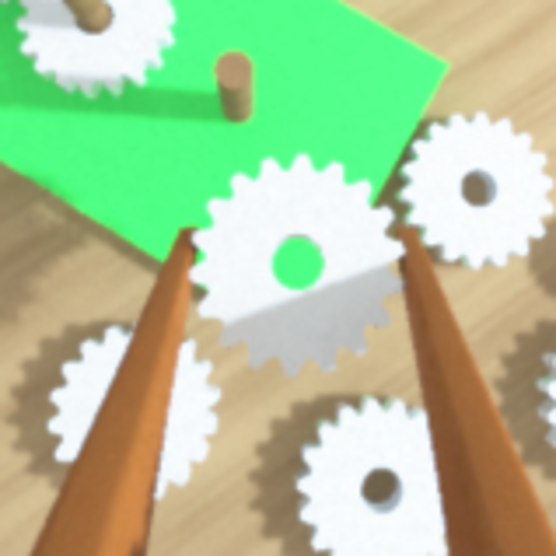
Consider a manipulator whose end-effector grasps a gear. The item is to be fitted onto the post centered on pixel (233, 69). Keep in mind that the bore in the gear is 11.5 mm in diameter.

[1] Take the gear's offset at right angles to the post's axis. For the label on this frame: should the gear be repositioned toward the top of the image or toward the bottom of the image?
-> Top
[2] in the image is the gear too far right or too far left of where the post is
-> too far right
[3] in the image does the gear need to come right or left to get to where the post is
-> left
